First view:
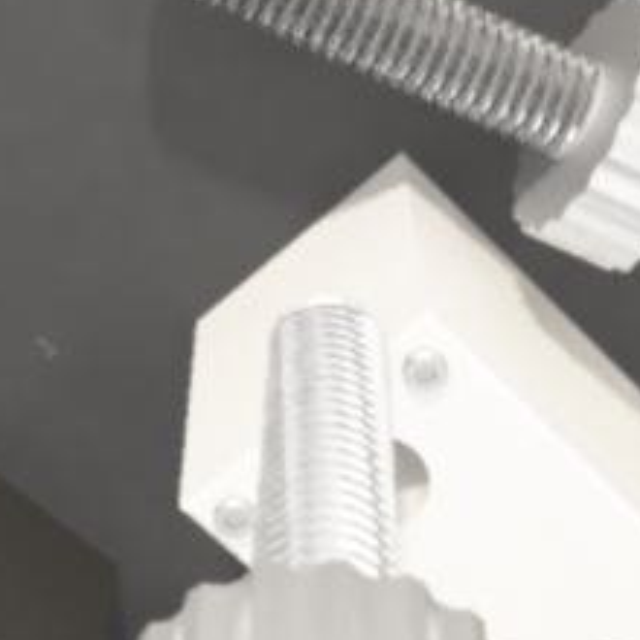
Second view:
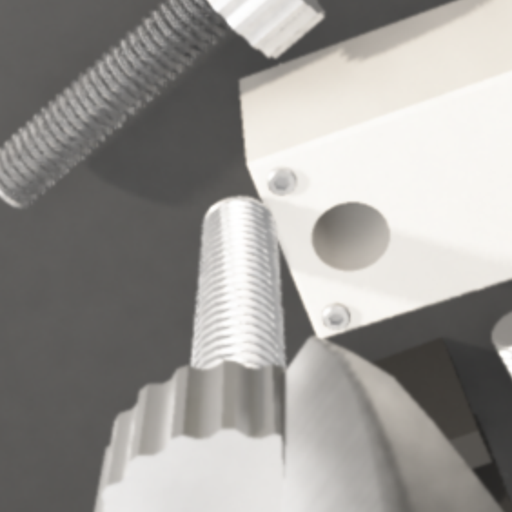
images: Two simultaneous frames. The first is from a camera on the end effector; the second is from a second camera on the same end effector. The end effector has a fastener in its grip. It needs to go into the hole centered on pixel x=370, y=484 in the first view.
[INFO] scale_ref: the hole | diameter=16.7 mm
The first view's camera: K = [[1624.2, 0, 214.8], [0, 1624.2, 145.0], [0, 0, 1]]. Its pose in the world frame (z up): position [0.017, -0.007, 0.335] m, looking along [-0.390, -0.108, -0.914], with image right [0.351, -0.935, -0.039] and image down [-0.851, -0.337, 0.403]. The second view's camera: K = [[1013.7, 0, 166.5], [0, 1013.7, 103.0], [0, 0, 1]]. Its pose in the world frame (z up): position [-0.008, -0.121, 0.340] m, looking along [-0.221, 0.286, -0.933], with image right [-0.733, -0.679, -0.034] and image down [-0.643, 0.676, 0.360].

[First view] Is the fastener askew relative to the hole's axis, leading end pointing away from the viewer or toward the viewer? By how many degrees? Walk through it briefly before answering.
If it were straight, the fastener would be seen about 31° from end-on
It's seen about 29° from end-on
Its back end leans 31 - 29 = 2° toward the viewer, so its leading end points away from the viewer
=> 2 deg away
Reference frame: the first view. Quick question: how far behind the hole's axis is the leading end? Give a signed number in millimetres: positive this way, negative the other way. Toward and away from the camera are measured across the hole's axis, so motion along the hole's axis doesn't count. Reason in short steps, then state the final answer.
The first view: leading end at (328,346), hole at (370,484)
The second view: leading end at (239,228), hole at (350,236)
Let g be the gap along the axis, d the offset away from the first view's camera, and s the offset to the right in the first view
s ≈ -4.4 mm
In the first view it looks -18.0 mm out along the axis: 0.58 g + 0.81 d + 0.01 s = -18.0
In the second view it looks -21.7 mm across the axis (right is positive): 0.82 d + 0.57 s = -21.7
Solving: g = 1.7 mm, d = -23.4 mm
=> -23.4
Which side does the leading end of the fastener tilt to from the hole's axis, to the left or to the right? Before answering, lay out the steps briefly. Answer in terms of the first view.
Leading end at (328,346)
50 mm back along its center line: (324,586)
If it were straight, that would be at (339,597)
The difference has a component of 14.5 px to the left
At about 9.76 px/mm, that's 14.5 / 9.76 = 1.5 mm
Its back end leans asin(1.5 / 50) = 2° that way, so its leading end points to the right
=> right
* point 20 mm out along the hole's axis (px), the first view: (377,578)
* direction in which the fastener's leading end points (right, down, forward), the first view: [0.07, -0.38, 0.92]
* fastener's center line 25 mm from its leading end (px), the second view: (239,293)
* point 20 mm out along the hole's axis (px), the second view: (364,286)
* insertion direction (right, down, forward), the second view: [0.03, -0.36, 0.93]
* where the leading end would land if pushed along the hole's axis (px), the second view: (239,223)
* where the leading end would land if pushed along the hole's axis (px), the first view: (327,339)
